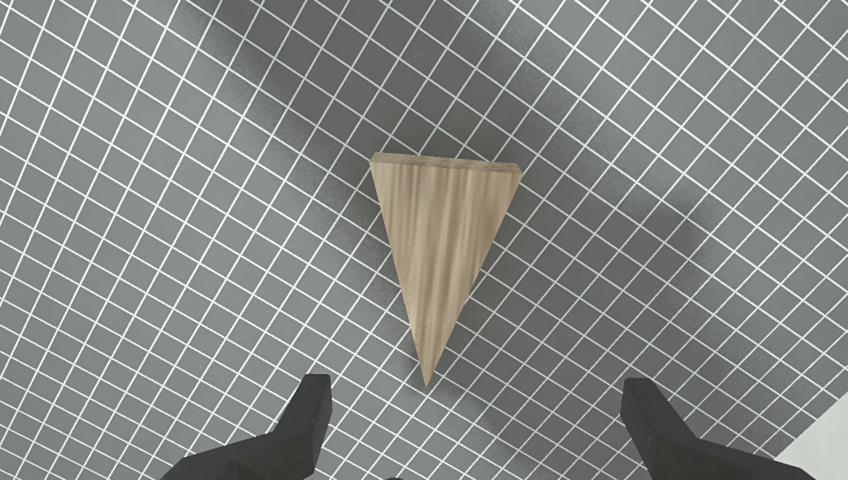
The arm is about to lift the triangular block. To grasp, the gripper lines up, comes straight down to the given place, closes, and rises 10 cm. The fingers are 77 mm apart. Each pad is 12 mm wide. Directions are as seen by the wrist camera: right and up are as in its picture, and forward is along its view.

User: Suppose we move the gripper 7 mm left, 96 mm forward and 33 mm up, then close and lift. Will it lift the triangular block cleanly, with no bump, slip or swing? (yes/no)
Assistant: no

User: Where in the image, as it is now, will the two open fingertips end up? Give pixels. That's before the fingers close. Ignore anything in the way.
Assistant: (351, 259) and (526, 261)

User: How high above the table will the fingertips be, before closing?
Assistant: 35 mm
